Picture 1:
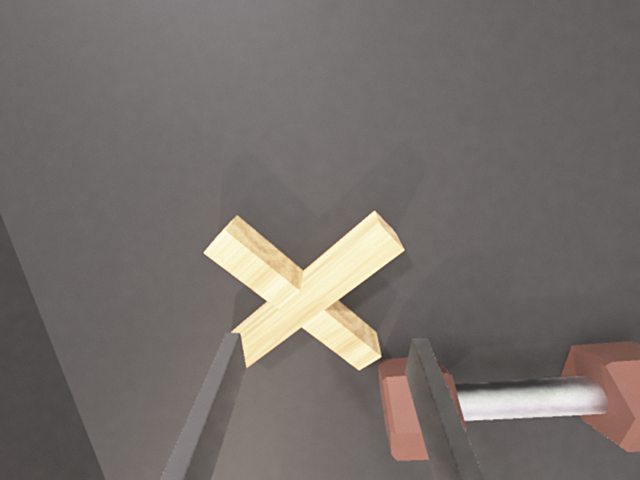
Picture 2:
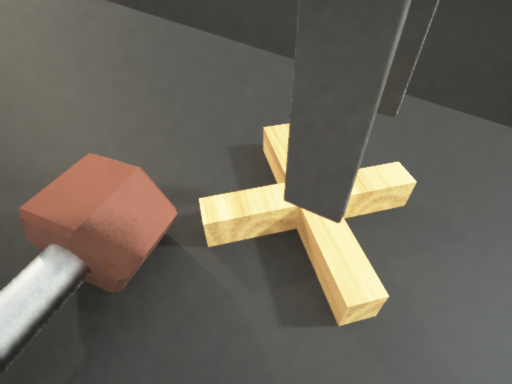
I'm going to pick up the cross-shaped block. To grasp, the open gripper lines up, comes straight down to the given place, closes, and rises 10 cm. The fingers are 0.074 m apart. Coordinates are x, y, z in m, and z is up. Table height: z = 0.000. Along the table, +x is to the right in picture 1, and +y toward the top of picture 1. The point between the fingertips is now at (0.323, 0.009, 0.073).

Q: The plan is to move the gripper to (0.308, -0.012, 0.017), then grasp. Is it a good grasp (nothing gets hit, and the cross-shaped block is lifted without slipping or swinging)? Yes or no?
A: Yes

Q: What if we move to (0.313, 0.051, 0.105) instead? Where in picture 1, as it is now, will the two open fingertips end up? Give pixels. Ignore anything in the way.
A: (160, 332) and (418, 339)

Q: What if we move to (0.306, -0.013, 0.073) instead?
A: (216, 378) and (365, 384)

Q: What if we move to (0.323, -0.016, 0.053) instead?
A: (260, 351) and (391, 355)
